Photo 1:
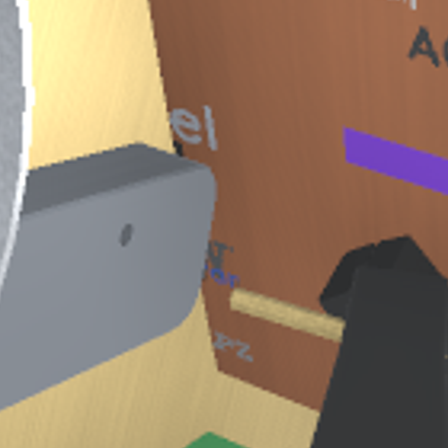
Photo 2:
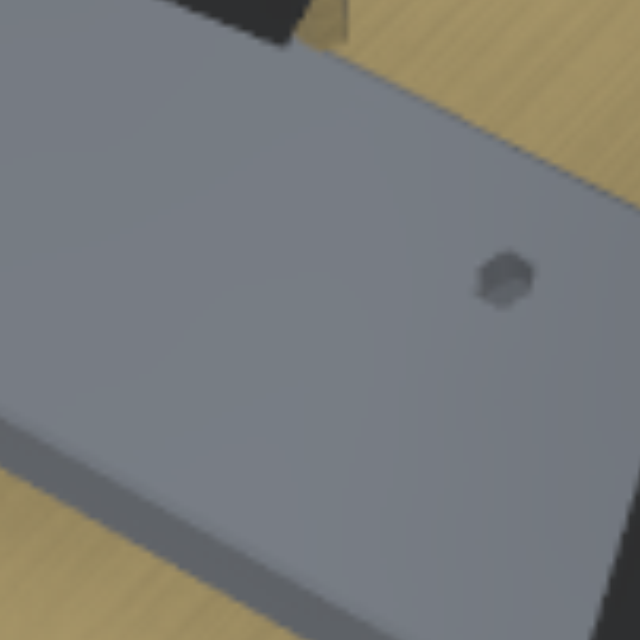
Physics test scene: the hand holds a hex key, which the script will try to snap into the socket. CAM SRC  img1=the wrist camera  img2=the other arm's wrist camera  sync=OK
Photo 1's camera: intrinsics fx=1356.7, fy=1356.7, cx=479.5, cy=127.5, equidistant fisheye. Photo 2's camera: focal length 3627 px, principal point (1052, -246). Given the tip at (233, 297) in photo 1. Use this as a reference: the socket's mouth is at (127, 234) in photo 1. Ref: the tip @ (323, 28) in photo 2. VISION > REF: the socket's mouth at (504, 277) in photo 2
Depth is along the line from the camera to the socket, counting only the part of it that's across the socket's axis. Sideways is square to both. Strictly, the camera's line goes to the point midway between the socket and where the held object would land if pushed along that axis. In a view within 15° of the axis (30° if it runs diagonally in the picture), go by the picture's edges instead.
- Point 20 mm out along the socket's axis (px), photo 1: (234, 276)
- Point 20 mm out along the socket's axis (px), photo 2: (448, 124)
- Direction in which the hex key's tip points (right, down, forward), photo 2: [-0.11, 0.48, 0.87]
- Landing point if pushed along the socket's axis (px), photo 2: (402, 222)
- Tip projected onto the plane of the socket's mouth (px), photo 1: (97, 244)
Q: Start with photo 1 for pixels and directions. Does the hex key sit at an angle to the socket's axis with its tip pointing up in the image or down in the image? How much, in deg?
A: Down, 4°
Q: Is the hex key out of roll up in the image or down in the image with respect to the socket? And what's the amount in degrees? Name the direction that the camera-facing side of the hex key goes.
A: Can't tell exactly from this view: somewhere between 8° up and 24° down. I'd look again from closer, or from another side.
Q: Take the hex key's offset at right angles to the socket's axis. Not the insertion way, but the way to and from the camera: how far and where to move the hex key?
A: 7 mm farther from the camera
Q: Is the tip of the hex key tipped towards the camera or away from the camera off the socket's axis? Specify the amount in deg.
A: Towards, 9°
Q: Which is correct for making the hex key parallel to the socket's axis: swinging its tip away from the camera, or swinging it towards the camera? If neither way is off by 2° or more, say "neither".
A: Away
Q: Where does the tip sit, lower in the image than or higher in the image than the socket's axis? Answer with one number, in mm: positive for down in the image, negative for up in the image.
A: 3
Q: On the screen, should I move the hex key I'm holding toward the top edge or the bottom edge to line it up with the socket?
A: top
